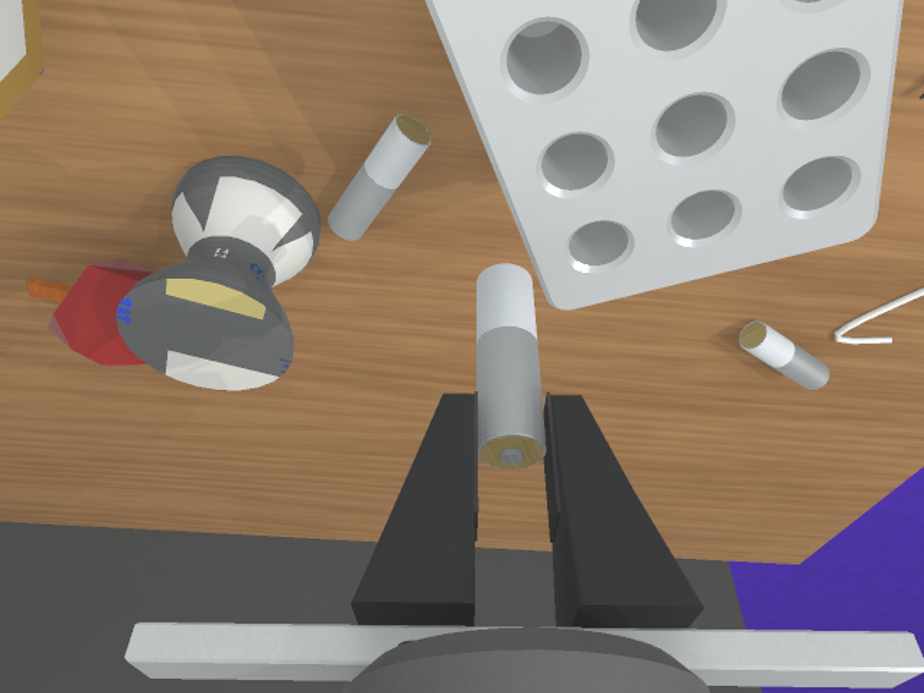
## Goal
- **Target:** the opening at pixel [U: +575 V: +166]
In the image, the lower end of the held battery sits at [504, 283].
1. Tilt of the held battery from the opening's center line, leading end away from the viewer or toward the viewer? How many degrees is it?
0°
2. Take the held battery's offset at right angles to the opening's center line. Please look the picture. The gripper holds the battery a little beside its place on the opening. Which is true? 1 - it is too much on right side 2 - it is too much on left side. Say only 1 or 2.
2
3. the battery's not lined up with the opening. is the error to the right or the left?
to the left
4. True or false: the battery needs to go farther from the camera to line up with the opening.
False
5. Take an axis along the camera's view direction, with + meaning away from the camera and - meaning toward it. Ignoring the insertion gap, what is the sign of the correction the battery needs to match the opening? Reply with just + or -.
-
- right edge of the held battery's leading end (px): [532, 280]
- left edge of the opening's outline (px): [542, 171]
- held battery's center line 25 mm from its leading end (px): [507, 359]
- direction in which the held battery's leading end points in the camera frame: [0.01, -0.76, 0.65]
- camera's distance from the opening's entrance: 15.6 cm
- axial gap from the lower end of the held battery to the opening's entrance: 7.2 mm
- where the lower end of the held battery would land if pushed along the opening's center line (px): [503, 263]
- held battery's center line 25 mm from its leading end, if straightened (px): [507, 359]
